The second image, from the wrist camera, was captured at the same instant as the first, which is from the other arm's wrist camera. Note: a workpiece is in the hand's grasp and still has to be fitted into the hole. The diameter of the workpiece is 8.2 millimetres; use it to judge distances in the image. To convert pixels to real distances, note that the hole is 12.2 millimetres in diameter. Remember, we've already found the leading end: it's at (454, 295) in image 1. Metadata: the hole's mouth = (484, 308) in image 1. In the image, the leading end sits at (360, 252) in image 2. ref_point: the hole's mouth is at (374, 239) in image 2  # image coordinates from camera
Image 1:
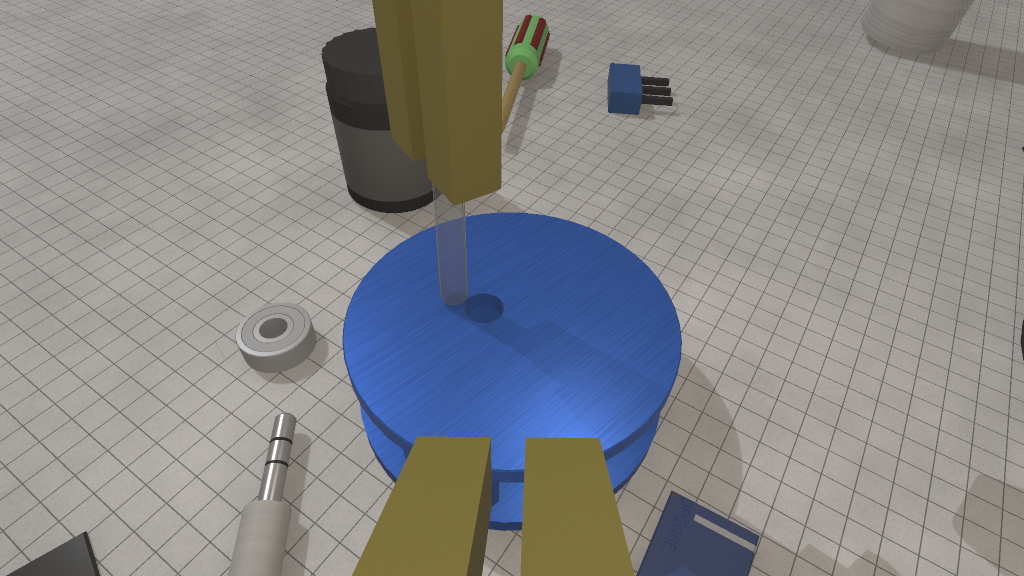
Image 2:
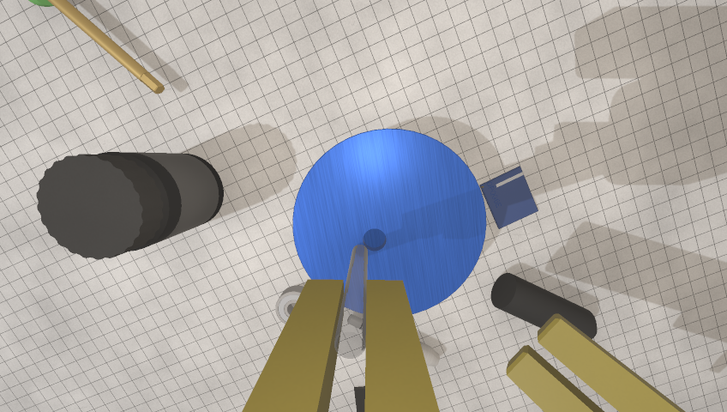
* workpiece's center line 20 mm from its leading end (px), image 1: (451, 246)
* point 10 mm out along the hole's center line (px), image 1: (483, 285)
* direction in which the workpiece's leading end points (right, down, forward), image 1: [-0.05, 0.71, 0.70]
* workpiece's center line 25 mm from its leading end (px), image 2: (358, 270)
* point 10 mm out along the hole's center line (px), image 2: (375, 245)
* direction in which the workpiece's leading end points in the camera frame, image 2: [0.02, -0.15, 0.99]
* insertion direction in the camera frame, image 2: [0.02, -0.17, 0.99]
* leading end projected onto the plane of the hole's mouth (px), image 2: (360, 250)
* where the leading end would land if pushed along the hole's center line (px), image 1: (454, 300)
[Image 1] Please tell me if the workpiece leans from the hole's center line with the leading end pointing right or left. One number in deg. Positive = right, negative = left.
-1
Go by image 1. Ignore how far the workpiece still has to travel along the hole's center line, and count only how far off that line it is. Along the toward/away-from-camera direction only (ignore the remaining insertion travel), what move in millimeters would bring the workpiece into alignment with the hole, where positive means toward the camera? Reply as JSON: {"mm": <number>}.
{"mm": 3.9}
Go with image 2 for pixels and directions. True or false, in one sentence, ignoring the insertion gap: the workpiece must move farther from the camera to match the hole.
False, it must not move farther from the camera.
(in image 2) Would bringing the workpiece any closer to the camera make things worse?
No
